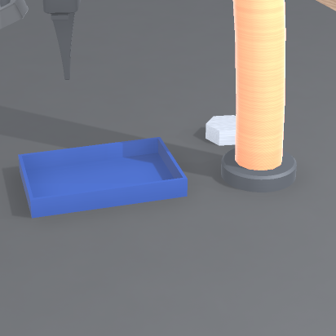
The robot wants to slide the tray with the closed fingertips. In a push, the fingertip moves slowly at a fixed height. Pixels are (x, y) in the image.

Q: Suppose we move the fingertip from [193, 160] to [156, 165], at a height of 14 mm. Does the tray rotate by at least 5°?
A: No
